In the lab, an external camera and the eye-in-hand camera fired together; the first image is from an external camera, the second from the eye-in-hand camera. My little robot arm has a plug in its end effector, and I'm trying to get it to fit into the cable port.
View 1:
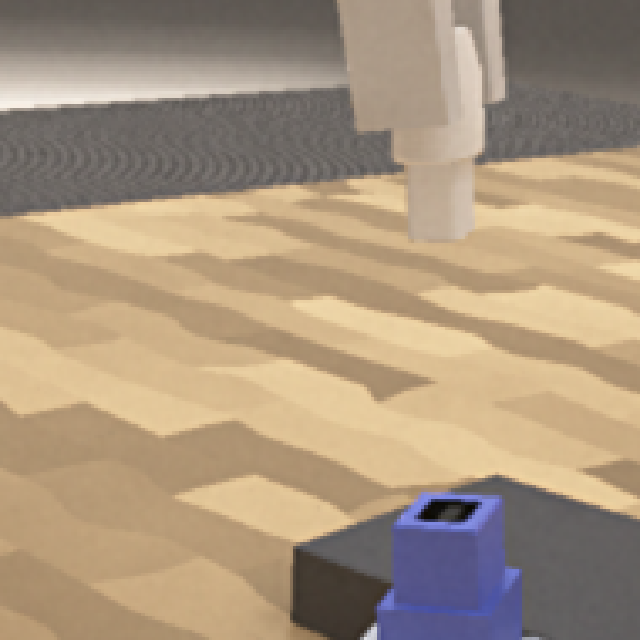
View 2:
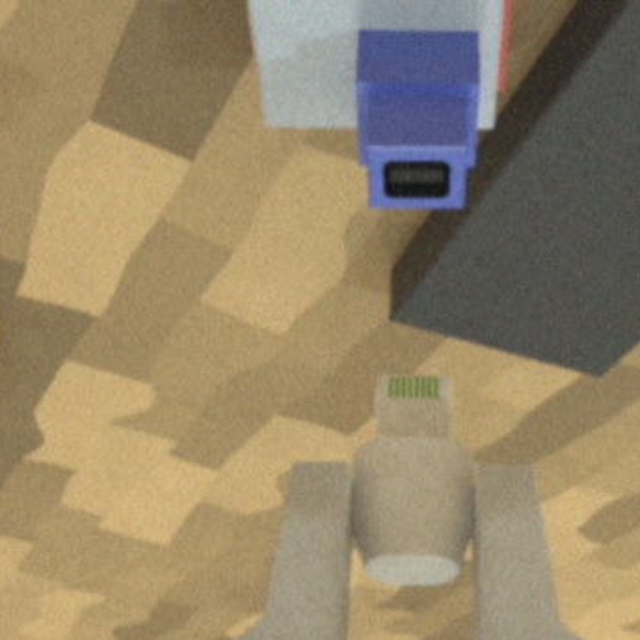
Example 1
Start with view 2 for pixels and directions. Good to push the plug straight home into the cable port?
Yes. It's lined up and straight, so push it straight in.
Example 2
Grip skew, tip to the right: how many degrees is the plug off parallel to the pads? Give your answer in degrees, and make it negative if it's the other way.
-0.1
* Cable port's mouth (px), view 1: (448, 510)
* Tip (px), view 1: (441, 235)
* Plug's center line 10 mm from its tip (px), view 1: (439, 163)
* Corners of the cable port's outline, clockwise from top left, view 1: (432, 497), (483, 500), (465, 524), (412, 520)
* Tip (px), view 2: (413, 390)
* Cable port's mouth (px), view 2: (416, 180)
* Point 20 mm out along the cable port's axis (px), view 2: (415, 279)
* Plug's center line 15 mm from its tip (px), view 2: (412, 482)
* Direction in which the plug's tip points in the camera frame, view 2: [0.02, -0.88, 0.47]
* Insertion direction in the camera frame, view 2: [0.02, -0.89, 0.46]
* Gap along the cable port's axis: 40 mm
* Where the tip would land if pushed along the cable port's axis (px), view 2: (416, 180)
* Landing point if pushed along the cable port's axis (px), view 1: (448, 510)
